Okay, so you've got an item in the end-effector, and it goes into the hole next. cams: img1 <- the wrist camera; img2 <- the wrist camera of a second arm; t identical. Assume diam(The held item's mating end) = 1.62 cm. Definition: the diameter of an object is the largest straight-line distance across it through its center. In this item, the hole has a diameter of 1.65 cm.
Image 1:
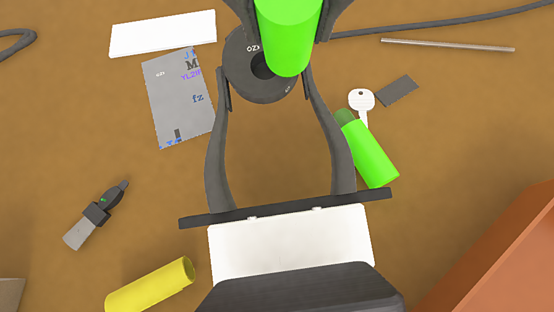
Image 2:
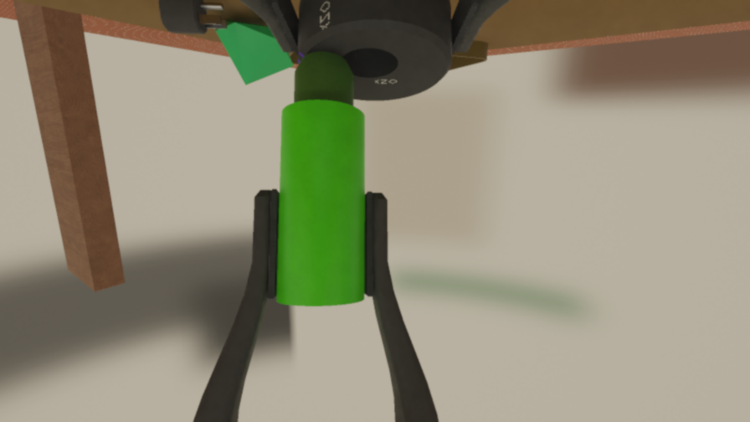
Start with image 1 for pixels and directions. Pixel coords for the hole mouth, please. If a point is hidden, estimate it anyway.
x=264, y=65
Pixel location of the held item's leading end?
x=287, y=65
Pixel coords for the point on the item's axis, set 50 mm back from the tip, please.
x=288, y=14
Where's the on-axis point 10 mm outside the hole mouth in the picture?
x=263, y=58
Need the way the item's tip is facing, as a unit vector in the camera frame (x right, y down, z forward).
[0.03, 0.03, 1.00]
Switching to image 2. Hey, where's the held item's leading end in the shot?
x=324, y=63
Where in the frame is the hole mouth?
x=369, y=64
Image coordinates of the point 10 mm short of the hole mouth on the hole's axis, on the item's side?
x=369, y=97
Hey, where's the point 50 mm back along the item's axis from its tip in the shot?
x=322, y=245
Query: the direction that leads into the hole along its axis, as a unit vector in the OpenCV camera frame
[0.00, -1.00, 0.10]
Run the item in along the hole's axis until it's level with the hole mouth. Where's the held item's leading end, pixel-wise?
x=324, y=58
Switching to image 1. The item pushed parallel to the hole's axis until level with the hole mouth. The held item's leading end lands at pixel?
x=287, y=66
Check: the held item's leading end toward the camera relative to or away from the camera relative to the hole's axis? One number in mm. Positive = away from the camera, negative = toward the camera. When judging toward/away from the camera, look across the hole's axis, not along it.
-2.3
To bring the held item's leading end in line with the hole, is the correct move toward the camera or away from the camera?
Away
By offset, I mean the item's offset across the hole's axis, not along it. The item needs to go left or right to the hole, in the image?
Left
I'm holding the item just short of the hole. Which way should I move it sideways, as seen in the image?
Left.
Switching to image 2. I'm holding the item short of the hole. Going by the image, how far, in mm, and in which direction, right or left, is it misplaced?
12.5 mm, left
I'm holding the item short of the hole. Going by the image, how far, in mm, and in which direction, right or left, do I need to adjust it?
12.5 mm, right
